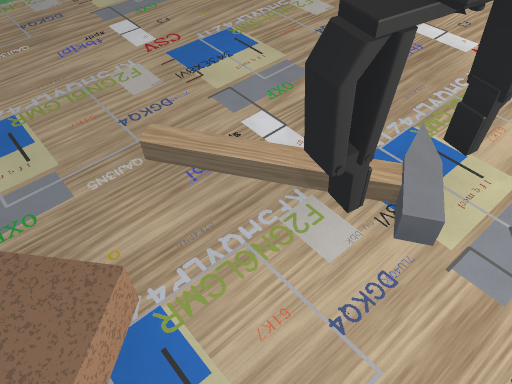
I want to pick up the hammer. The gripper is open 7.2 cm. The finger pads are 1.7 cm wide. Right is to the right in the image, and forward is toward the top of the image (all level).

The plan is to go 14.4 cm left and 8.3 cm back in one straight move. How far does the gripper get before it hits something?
About 11.2 cm
